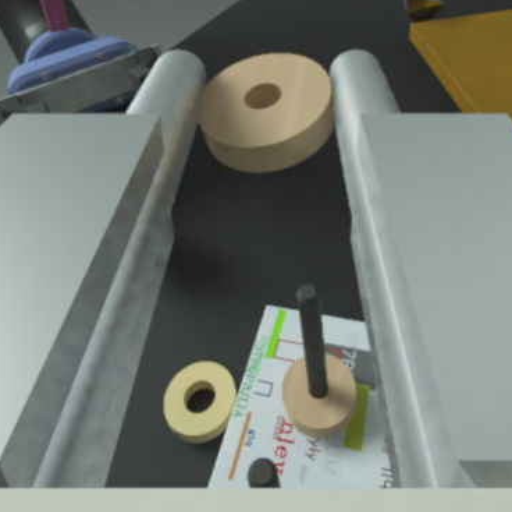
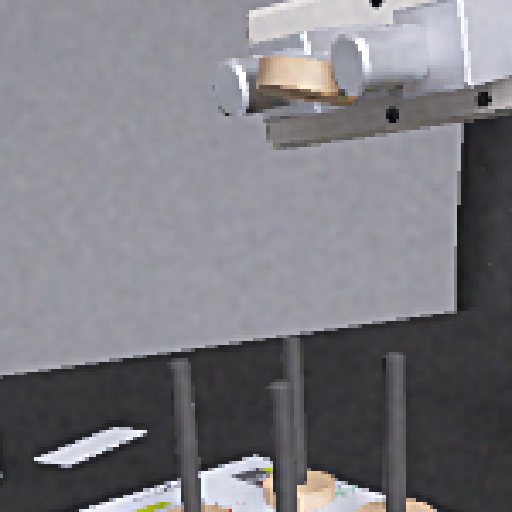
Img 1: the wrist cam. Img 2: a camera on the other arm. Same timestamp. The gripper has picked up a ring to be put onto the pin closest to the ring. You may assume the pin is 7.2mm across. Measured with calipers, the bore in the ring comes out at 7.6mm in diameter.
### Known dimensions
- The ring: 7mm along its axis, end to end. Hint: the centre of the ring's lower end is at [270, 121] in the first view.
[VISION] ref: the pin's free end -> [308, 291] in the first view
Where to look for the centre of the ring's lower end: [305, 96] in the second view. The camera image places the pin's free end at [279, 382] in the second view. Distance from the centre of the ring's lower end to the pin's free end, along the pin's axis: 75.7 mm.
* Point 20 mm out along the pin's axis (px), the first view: [303, 247]
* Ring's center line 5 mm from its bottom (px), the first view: [265, 104]
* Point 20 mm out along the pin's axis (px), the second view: [276, 312]
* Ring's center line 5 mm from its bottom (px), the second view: [308, 76]
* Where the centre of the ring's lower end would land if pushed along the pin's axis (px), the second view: [316, 372]
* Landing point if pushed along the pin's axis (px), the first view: [299, 338]
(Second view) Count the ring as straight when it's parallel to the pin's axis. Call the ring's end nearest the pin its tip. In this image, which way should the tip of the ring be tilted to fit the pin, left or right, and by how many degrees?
Right, 9.6 degrees
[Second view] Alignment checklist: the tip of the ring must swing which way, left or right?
right
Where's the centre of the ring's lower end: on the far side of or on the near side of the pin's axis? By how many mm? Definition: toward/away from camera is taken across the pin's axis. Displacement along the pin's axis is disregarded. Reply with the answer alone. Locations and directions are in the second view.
11 mm to the far side
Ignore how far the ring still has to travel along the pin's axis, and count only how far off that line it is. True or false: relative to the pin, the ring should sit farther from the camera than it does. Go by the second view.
False
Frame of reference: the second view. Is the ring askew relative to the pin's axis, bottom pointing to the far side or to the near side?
Near side
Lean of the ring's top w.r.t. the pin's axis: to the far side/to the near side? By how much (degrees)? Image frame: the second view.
3.7 degrees to the far side
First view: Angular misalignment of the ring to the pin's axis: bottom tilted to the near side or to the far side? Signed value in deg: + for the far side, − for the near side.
+7.9
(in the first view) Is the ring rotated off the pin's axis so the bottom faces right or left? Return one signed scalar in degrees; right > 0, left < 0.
+6.6
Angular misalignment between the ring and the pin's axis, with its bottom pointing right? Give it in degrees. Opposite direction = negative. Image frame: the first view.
+6.6
